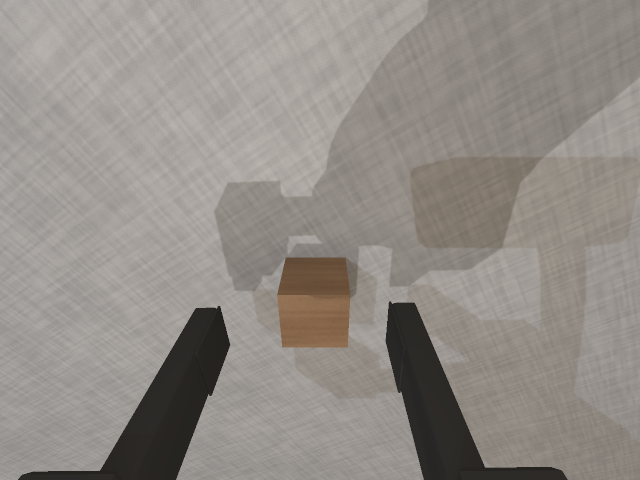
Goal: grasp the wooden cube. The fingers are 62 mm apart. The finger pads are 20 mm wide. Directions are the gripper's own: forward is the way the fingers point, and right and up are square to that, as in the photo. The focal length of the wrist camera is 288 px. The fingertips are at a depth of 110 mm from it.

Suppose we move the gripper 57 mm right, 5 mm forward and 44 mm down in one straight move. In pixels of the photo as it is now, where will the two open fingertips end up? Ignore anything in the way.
(368, 385) and (504, 383)

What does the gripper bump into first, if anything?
The wooden cube
